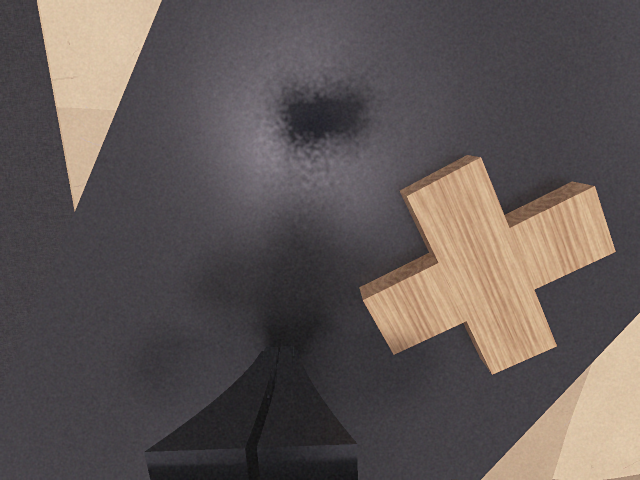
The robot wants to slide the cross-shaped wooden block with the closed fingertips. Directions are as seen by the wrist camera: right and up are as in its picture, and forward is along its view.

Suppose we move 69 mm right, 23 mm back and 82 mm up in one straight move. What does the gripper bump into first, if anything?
The cross-shaped wooden block

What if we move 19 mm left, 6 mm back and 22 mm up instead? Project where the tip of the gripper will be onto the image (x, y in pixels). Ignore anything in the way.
[234, 319]

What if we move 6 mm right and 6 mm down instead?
[295, 379]
